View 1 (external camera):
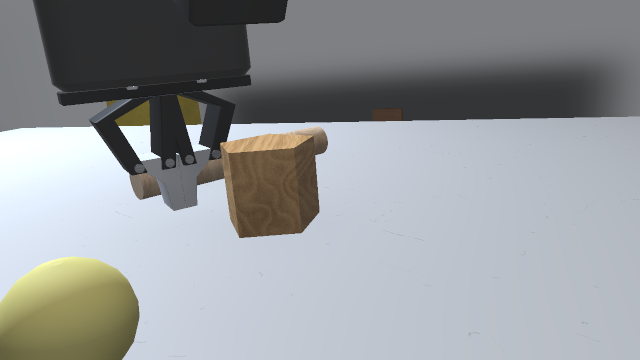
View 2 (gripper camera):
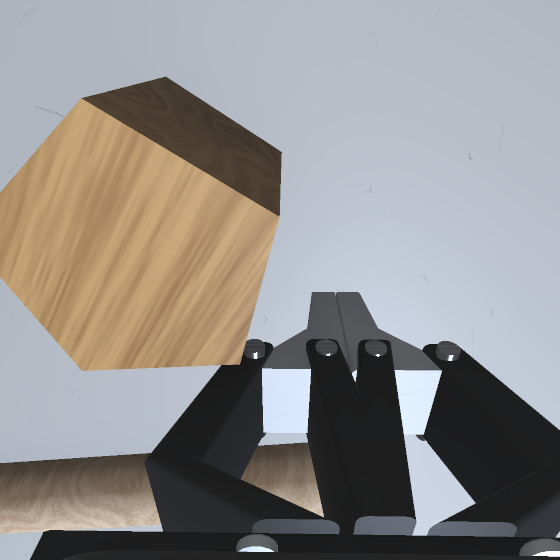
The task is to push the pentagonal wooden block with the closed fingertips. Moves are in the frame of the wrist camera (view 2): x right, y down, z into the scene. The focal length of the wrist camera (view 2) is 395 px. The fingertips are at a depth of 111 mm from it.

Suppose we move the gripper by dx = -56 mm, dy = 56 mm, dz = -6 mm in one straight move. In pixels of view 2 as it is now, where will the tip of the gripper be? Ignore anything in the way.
[127, 532]

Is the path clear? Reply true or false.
true
